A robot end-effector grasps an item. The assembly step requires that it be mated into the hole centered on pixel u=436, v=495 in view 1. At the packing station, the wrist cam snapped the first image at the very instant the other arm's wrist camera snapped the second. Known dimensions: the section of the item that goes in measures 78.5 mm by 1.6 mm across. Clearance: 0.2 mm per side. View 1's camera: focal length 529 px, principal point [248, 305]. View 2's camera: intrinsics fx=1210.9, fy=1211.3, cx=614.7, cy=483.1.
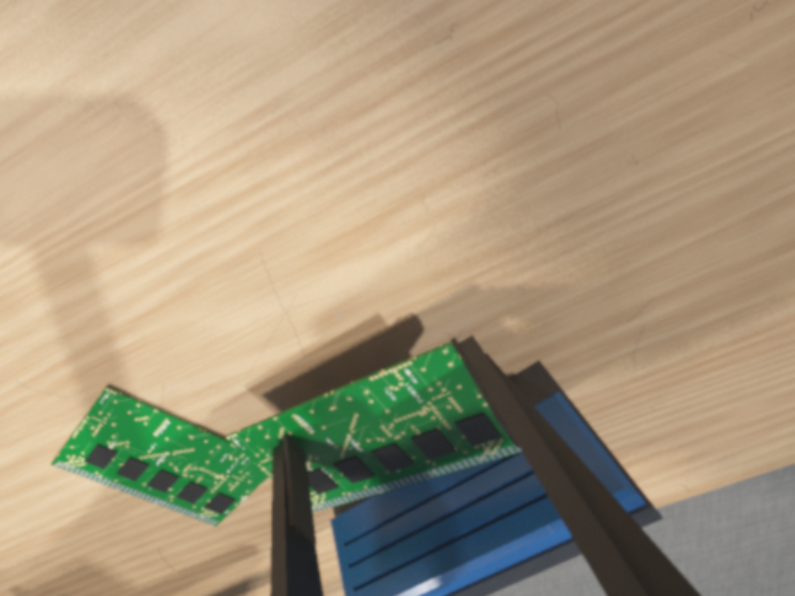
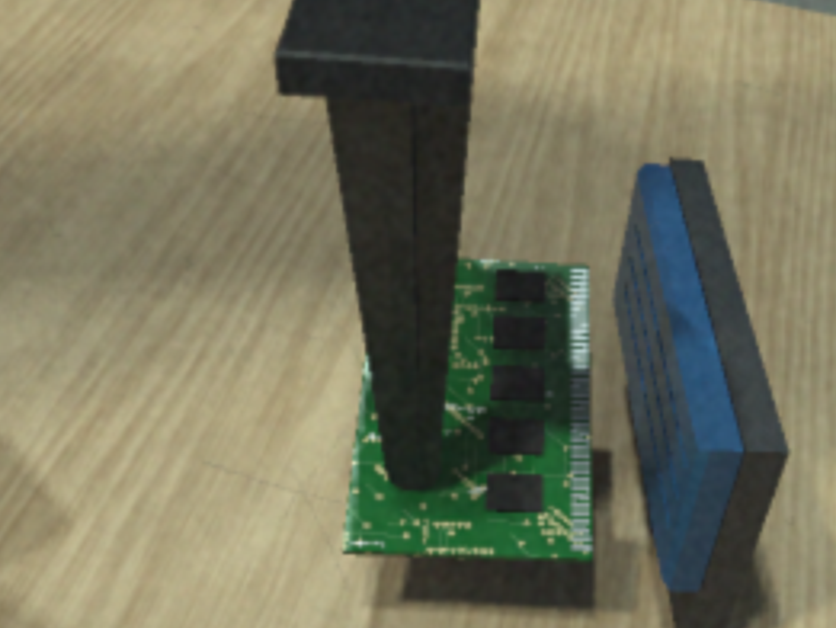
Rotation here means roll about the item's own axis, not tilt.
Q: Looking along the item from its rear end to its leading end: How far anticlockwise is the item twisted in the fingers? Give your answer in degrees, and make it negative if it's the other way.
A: -11

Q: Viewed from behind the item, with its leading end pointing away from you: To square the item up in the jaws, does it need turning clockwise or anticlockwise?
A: anticlockwise

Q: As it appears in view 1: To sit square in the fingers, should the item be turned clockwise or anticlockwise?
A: anticlockwise

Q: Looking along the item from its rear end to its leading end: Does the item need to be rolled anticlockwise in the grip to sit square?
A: yes
